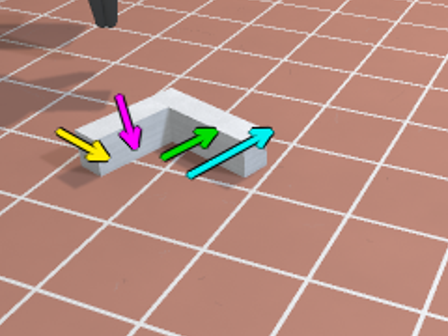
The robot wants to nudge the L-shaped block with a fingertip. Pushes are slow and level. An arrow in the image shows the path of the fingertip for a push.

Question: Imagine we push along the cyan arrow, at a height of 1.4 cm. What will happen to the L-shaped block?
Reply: It slides, and turns counterclockwise by about 30° (seen from above).
